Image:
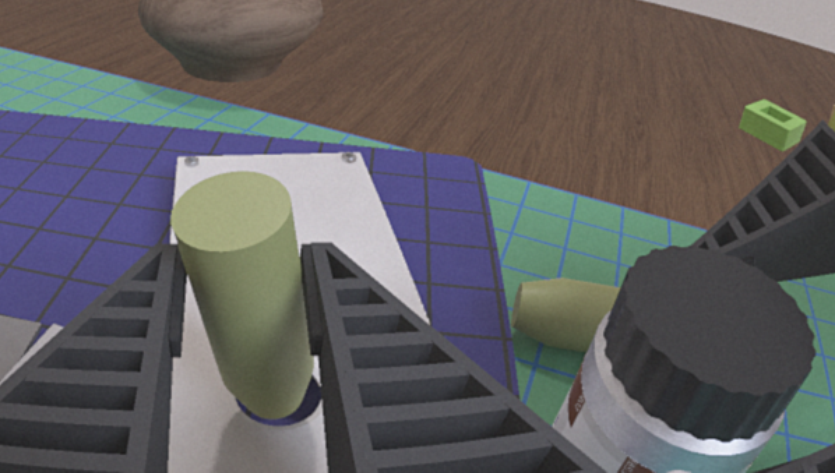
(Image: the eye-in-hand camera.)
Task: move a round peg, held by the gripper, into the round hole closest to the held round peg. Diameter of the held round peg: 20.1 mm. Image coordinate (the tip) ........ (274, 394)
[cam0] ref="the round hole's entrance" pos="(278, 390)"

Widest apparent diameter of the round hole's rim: 87 px
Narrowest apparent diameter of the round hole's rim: 65 px
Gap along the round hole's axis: 2.8 mm
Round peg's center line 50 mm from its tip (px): (236, 236)
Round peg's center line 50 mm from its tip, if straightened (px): (281, 212)
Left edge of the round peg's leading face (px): (245, 395)
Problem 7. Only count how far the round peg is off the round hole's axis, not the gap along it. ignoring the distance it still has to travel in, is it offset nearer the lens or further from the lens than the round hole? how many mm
nearer the lens, 3.8 mm
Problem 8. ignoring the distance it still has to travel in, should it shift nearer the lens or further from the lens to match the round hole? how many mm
further from the lens, 3.8 mm
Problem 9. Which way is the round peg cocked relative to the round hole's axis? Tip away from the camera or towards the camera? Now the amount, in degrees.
Away, 7.6°
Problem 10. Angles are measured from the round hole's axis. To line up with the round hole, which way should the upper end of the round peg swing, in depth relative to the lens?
Away from the lens
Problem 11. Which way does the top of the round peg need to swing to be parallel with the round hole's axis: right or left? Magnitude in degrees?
Right, 8.5°
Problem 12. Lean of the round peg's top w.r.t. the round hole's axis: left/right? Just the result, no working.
Left
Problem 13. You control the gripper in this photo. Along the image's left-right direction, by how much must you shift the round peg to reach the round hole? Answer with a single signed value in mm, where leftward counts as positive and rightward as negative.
-0.9 mm
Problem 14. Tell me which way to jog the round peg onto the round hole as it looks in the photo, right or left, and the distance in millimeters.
Right, 0.9 millimeters
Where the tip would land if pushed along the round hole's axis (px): (273, 402)
